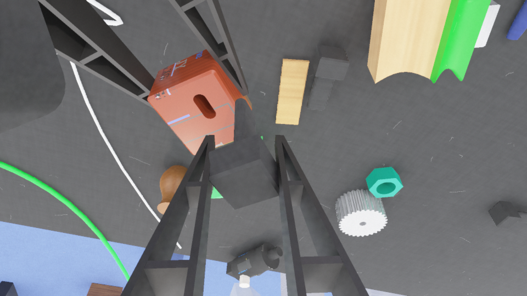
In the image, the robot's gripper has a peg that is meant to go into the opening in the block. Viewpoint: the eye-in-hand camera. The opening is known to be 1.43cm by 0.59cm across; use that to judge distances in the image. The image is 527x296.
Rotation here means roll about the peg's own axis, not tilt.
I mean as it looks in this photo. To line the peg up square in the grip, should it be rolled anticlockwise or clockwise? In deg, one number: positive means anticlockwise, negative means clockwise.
-25.9
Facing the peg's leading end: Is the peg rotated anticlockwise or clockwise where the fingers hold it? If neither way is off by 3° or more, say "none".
clockwise
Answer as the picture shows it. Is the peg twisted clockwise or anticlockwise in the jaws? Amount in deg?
25.9° anticlockwise
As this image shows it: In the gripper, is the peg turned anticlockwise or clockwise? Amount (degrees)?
25.9° anticlockwise
